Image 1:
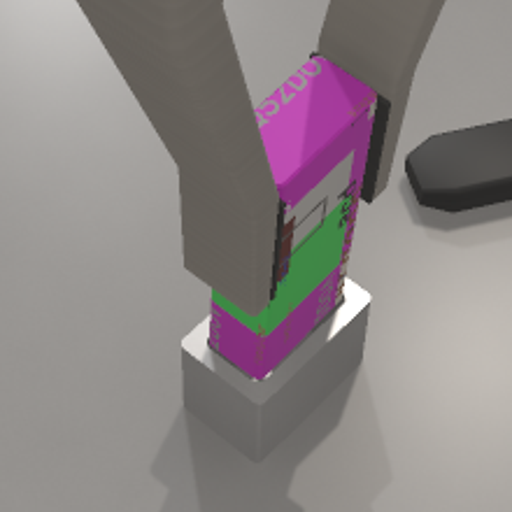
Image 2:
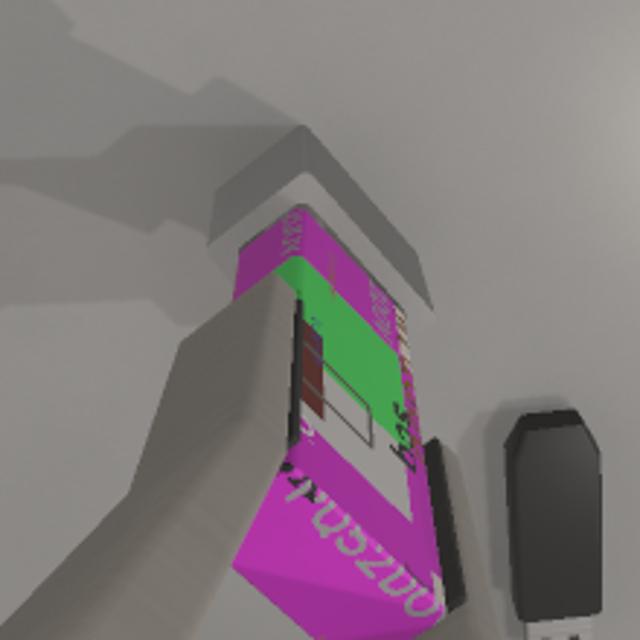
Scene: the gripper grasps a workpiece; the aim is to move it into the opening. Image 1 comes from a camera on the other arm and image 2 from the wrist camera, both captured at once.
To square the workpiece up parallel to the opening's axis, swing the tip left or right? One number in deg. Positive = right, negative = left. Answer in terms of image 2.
-2

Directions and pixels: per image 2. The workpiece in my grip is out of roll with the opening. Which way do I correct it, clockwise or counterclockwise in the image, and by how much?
Clockwise, by 2°.

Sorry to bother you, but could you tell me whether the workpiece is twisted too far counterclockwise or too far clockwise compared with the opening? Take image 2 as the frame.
Counterclockwise

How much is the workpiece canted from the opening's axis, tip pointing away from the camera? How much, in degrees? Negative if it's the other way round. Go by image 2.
-1

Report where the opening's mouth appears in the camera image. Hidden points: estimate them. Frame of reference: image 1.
(276, 320)

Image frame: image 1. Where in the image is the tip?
(276, 319)

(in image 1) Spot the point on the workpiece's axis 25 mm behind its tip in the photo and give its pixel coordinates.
(285, 237)

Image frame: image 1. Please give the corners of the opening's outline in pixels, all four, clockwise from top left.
(202, 343), (294, 258), (349, 298), (258, 385)

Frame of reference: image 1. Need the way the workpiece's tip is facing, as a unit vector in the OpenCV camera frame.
[-0.02, 0.53, 0.85]

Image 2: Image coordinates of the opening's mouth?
(323, 285)

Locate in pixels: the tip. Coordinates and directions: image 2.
(322, 286)

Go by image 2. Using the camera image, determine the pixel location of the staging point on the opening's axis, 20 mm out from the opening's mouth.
(329, 360)

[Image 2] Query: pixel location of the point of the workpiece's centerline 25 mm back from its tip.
(322, 388)

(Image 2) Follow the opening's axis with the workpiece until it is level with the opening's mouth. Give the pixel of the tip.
(322, 284)

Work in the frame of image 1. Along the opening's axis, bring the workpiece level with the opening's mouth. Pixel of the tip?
(276, 320)
